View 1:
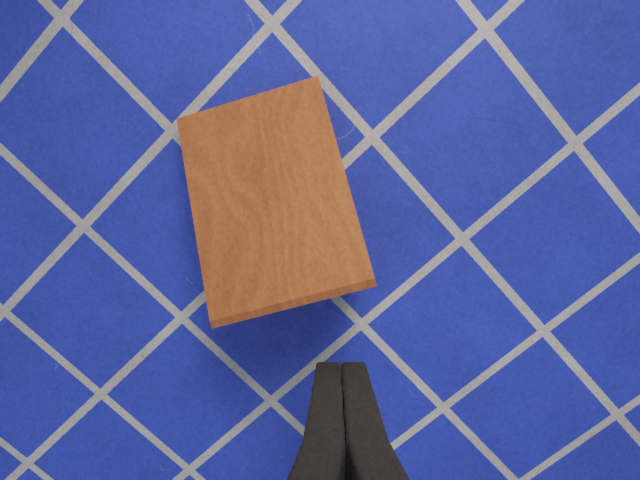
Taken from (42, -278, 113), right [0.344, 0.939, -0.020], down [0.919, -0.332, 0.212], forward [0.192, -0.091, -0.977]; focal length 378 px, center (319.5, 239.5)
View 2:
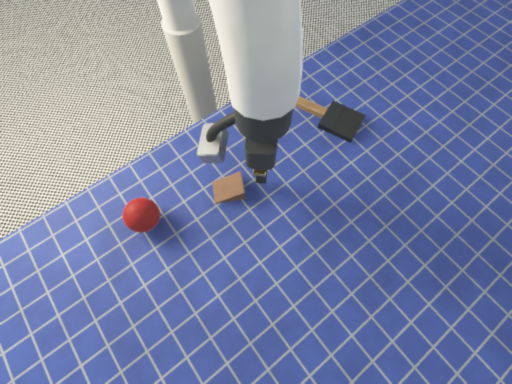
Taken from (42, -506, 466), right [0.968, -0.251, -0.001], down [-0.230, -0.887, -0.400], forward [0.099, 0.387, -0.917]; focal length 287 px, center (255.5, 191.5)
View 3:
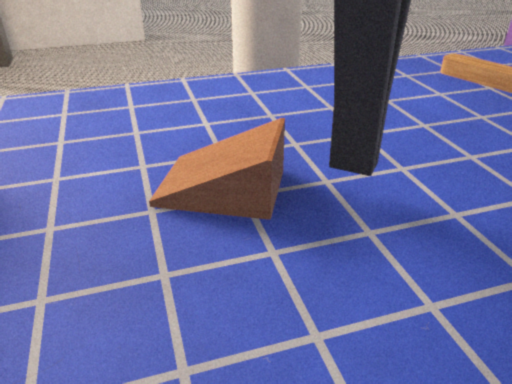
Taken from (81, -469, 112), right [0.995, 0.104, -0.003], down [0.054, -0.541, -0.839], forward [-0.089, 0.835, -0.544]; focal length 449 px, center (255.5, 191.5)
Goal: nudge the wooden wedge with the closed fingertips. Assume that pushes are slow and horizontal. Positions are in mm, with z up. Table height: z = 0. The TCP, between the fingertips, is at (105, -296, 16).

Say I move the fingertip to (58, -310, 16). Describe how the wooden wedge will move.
It slides, and turns clockwise by about 30° (seen from above).
